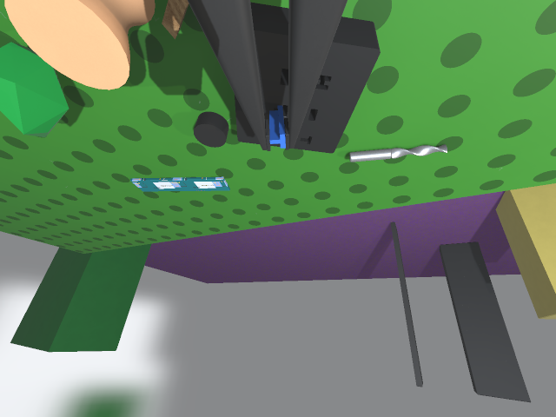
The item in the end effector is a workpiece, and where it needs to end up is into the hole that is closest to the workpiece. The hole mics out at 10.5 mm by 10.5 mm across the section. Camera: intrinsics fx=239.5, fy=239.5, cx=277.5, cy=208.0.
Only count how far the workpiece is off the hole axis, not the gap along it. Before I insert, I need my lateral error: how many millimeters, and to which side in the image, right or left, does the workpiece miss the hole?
3.5 mm, left
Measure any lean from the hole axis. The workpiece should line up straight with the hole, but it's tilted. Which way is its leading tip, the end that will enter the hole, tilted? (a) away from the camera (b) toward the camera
a
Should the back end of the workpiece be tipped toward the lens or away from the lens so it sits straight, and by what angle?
Away from the lens, 15°
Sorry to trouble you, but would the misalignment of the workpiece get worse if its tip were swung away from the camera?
Yes
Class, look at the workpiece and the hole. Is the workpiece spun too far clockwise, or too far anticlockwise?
anticlockwise
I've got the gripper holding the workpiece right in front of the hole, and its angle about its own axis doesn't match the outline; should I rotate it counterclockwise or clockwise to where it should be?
Rotate it 9° clockwise.
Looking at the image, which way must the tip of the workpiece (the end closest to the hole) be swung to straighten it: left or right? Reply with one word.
right
